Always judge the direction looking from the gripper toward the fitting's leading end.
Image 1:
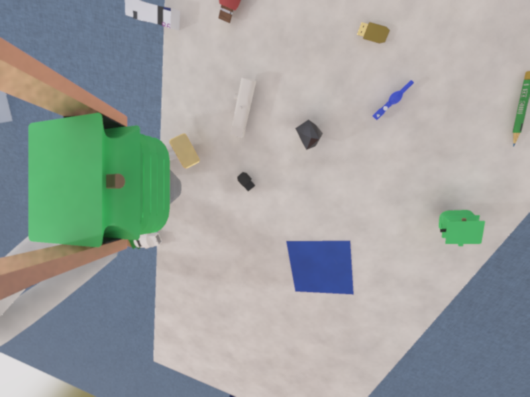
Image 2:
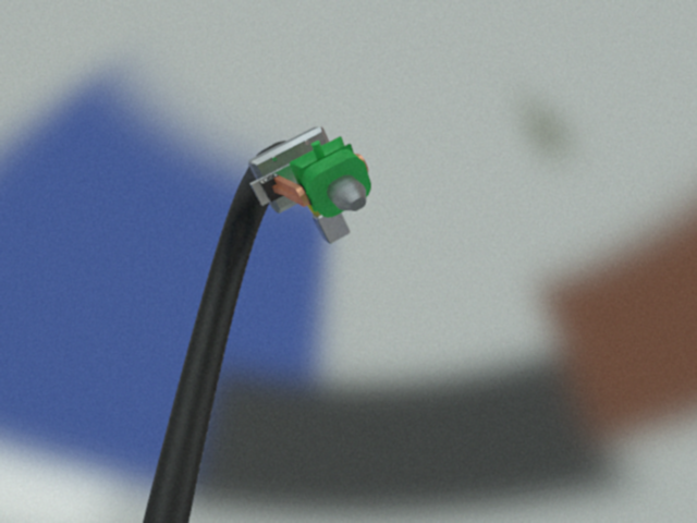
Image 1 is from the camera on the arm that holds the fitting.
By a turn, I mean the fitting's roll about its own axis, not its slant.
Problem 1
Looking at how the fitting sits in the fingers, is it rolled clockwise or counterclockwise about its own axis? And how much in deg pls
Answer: 0°
